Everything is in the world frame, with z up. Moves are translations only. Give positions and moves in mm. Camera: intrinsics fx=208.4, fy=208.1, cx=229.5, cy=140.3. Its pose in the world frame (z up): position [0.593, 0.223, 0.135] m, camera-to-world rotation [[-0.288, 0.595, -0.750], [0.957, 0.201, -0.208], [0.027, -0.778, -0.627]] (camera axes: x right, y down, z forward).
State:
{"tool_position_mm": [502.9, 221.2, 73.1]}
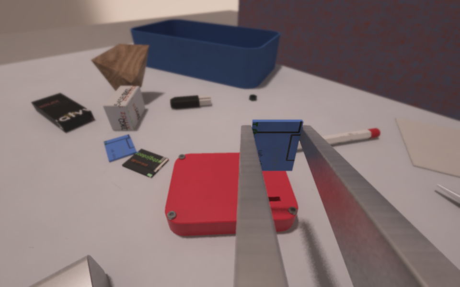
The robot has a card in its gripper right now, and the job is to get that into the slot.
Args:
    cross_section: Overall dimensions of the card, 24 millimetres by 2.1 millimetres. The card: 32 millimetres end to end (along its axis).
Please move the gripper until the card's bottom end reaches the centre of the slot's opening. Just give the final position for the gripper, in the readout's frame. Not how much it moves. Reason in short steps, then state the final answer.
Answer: Now at [502.9, 221.2, 73.1]
Move by [-3.9, -1.4, -33.5]
x: 502.9 - 3.9 = 499.0
y: 221.2 - 1.4 = 219.8
z: 73.1 - 33.5 = 39.6
Answer: [499.0, 219.8, 39.6]
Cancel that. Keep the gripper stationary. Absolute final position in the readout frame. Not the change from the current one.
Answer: [502.9, 221.2, 73.1]
